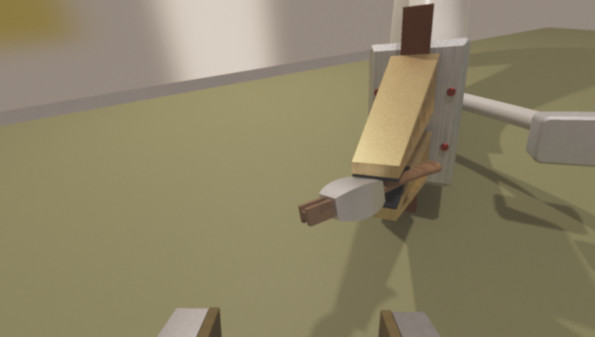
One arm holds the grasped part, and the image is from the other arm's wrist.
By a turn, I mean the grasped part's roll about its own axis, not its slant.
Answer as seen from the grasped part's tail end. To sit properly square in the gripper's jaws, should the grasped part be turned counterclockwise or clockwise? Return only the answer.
Counterclockwise
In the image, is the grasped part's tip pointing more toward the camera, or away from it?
Toward
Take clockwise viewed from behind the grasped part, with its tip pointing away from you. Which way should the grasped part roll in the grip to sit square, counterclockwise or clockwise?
Counterclockwise
